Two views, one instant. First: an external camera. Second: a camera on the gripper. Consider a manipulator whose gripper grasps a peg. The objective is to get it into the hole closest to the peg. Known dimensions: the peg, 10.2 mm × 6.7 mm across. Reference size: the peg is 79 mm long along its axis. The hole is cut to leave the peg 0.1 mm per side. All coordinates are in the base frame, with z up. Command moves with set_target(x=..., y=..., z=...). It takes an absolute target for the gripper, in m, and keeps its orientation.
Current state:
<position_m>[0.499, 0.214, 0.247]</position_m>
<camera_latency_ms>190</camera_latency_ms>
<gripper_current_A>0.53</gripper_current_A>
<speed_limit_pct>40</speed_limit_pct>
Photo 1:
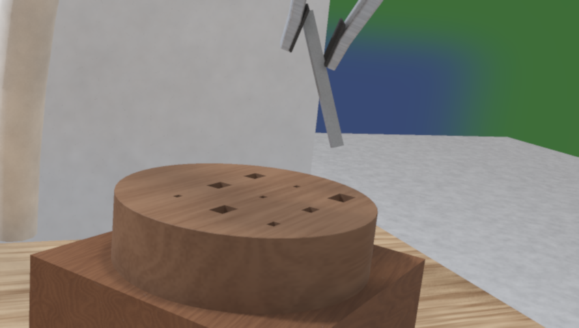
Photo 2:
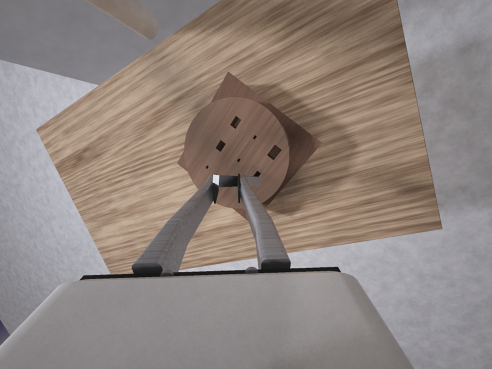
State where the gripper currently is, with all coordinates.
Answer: [0.499, 0.214, 0.247]
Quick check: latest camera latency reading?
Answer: 190 ms
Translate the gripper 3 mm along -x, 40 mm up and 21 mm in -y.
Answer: set_target(x=0.496, y=0.193, z=0.287)
